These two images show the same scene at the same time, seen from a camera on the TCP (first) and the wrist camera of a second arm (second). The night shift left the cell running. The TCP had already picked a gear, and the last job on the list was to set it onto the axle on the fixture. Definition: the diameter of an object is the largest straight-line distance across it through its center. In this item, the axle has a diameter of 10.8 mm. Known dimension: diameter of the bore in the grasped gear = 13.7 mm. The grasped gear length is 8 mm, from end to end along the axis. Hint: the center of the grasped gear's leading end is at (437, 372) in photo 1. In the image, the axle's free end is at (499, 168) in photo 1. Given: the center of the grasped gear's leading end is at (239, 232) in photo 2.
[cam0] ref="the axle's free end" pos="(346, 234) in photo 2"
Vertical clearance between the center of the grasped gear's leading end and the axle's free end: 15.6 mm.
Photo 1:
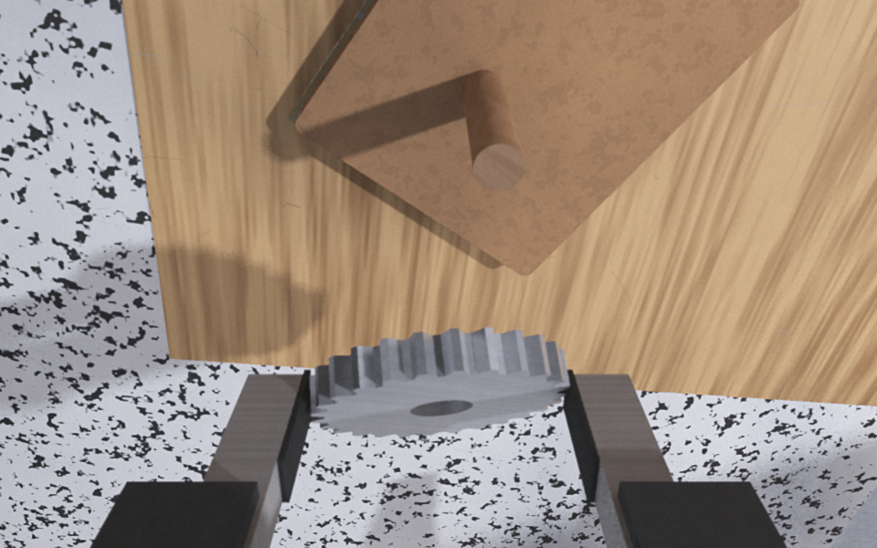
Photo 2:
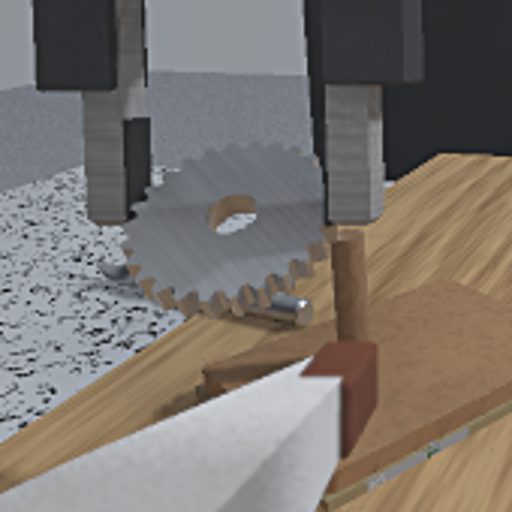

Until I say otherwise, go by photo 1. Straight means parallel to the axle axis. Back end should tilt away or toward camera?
toward
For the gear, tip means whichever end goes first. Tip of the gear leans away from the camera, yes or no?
No
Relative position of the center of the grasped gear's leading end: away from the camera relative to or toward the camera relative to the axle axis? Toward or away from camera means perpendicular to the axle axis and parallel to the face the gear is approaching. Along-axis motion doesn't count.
Away
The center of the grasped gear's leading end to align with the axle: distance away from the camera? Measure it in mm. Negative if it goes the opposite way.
-39.9
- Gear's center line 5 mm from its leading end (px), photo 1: (440, 394)
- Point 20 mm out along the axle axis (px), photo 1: (509, 217)
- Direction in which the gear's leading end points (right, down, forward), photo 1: [-0.11, -0.91, 0.40]
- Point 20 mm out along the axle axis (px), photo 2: (342, 175)
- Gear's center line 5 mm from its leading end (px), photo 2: (235, 220)
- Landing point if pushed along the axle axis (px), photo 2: (244, 285)
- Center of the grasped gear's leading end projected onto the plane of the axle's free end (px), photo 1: (435, 327)
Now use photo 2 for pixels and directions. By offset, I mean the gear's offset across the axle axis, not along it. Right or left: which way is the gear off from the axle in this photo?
It's off to the left.
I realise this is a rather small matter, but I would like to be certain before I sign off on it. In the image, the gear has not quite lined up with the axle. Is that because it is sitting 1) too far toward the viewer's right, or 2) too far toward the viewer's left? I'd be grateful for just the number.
2
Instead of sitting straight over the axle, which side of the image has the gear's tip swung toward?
Right
